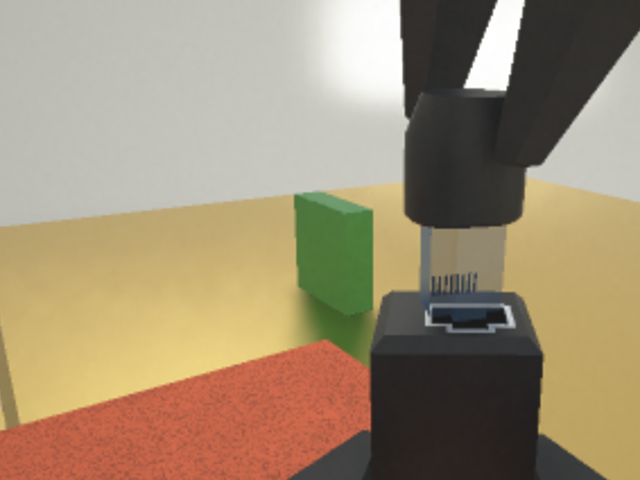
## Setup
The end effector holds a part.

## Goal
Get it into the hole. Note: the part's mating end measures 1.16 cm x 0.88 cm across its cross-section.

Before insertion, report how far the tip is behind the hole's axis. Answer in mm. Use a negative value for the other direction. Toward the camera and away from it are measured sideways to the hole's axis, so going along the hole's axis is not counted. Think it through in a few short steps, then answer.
Tip at [459, 305], hole at [468, 315]
Gap along the axis ≈ 1.7 mm
Pushed straight in, it lands at [459, 315]
Its miss has a component of 0.2 px toward the viewer
Scale that way ≈ 2.42 px/mm
Offset = 0.2 / 2.42 = 0.1 mm
Final answer: -0.1

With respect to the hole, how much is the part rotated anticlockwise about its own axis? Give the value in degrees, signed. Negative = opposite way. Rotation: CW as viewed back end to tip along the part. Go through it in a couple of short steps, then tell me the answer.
Across its tip, its midline runs from [424, 308] to [493, 302]
Matched to the hole, that would run from [423, 304] to [495, 306]
So it's rolled about 15° anticlockwise
Final answer: 15

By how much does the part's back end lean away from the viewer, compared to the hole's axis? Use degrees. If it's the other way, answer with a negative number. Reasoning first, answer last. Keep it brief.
If it were straight, the part would be seen about 68° from end-on
It's seen about 64° from end-on
Its back end leans 68 - 64 = 4° toward the viewer, so its tip points away from the viewer
Final answer: -4

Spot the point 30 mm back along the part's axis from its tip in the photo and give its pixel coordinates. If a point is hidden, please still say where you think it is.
[468, 114]

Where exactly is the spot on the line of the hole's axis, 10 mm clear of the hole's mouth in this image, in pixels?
[470, 255]

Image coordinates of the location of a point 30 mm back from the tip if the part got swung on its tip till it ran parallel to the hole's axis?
[464, 112]
